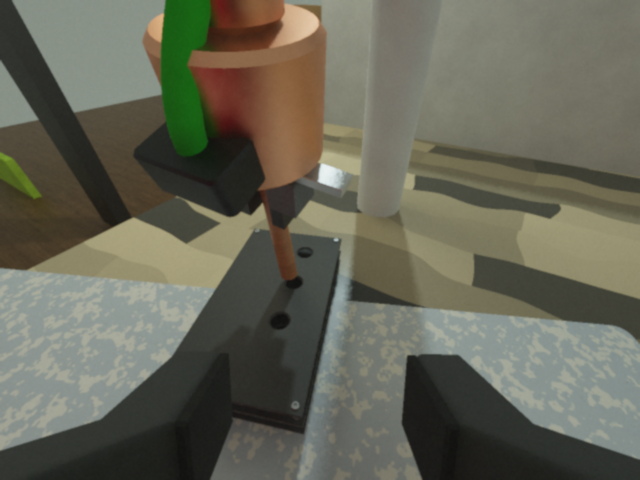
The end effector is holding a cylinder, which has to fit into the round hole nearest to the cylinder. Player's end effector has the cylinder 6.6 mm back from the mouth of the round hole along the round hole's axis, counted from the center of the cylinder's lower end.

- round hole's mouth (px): [293, 282]
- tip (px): [289, 275]
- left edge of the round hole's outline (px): [285, 283]
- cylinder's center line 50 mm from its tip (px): [279, 231]
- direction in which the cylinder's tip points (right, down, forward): [0.09, 0.78, 0.62]
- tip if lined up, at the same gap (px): [293, 277]
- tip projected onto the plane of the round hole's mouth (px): [290, 280]

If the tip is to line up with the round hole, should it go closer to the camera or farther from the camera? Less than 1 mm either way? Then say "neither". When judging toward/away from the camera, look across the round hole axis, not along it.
closer

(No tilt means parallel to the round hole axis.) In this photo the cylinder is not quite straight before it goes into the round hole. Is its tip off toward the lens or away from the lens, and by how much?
Toward the lens, 3°

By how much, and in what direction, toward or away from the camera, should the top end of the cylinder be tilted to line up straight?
3° toward the camera

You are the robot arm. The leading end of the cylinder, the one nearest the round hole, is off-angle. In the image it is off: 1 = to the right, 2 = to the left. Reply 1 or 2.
1

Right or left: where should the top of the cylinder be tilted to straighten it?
right

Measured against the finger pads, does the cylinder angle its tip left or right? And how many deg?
right, 13 degrees
